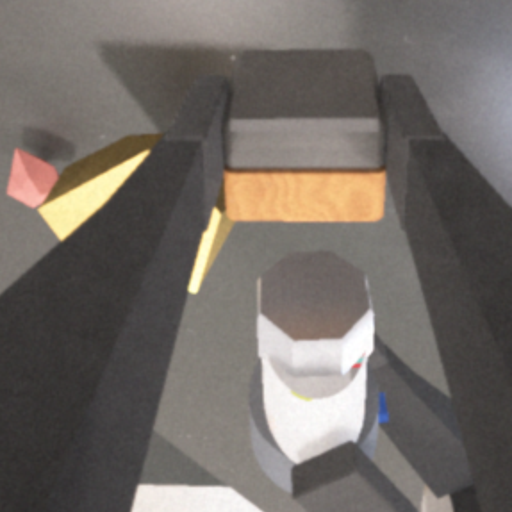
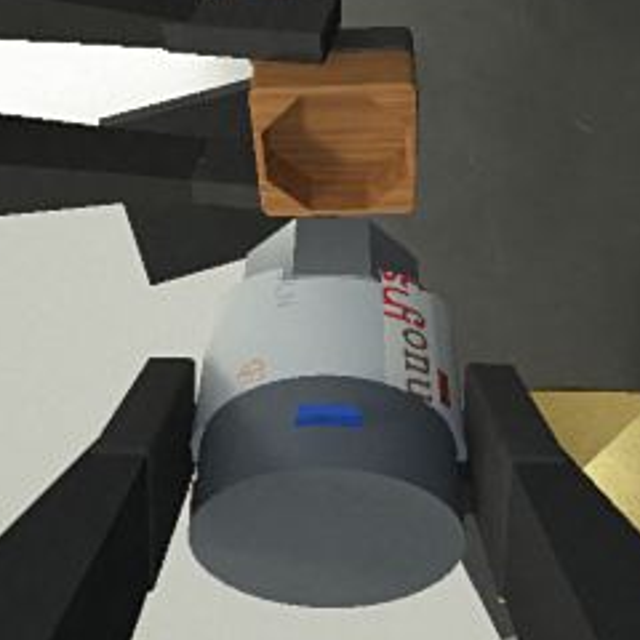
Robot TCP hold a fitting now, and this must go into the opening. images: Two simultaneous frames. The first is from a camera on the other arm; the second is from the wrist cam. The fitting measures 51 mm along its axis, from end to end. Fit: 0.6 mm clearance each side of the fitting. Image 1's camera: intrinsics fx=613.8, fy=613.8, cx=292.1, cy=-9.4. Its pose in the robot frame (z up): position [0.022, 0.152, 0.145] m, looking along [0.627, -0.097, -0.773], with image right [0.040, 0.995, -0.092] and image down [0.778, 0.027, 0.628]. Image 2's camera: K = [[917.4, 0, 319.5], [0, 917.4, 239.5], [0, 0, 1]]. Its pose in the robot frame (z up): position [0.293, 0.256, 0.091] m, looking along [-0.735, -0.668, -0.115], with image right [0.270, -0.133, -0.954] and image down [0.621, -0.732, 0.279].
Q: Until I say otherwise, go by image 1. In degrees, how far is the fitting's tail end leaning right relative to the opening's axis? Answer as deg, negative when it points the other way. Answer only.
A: 0

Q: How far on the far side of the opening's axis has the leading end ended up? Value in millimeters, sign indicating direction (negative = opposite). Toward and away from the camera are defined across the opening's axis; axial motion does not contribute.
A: 0

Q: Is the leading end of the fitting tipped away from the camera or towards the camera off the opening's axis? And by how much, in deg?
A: 0 deg
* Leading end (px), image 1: (313, 292)
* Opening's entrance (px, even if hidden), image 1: (304, 170)
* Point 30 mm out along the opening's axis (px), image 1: (305, 268)
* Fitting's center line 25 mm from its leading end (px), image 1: (313, 361)
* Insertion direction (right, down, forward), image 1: [-0.01, -0.93, -0.37]
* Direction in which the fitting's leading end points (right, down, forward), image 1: [-0.01, -0.93, -0.37]
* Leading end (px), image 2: (331, 276)
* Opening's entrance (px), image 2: (336, 155)
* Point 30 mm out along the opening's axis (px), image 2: (334, 255)
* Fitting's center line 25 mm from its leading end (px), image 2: (329, 390)
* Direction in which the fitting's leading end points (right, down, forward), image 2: [0.02, -0.68, 0.74]
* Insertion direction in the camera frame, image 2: [0.02, -0.68, 0.74]
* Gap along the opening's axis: 37 mm
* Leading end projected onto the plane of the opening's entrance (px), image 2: (333, 146)
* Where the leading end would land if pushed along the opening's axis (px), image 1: (314, 171)
